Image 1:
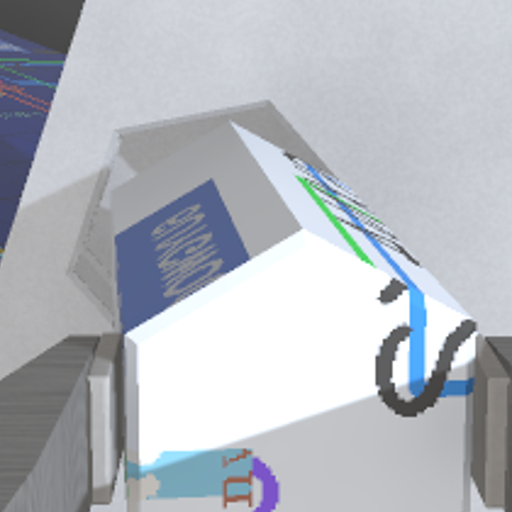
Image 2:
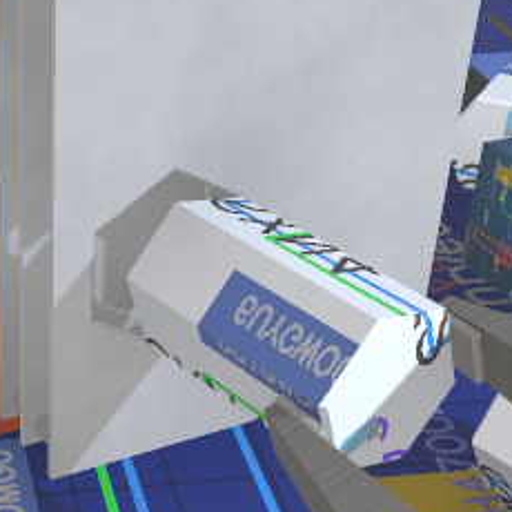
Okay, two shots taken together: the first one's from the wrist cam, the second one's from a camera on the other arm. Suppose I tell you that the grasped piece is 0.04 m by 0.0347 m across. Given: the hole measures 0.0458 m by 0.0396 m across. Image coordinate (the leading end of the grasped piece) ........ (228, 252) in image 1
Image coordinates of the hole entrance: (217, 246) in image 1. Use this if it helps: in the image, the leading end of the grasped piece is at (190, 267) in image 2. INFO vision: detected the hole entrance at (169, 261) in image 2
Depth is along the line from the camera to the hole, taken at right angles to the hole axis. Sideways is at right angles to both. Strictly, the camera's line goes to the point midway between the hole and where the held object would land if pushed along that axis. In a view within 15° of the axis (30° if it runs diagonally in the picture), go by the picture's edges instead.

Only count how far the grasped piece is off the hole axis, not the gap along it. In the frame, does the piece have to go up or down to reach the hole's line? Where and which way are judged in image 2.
It has to go down in the frame.

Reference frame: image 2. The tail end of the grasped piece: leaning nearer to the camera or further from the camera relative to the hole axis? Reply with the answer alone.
Further

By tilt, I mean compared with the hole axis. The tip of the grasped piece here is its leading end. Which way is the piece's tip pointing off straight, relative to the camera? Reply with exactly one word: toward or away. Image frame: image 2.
toward

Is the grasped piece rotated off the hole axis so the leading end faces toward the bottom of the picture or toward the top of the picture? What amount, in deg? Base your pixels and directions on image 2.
5.1° down

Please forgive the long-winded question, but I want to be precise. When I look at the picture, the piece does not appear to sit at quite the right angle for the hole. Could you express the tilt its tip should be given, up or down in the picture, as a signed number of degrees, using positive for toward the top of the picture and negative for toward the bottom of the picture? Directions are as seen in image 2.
+5.1°

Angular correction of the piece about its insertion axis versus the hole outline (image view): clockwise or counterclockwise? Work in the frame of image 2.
clockwise
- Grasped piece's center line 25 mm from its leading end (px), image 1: (250, 303)
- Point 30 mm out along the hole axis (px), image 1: (214, 299)
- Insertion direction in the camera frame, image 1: [0.05, -0.14, 0.99]
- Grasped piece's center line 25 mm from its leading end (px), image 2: (260, 312)
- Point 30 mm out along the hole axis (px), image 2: (238, 318)
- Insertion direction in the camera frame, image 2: [-0.43, -0.51, 0.74]
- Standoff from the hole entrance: 7.1 mm
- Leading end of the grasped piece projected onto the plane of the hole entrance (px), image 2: (175, 255)
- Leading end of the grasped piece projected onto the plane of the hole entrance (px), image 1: (228, 241)
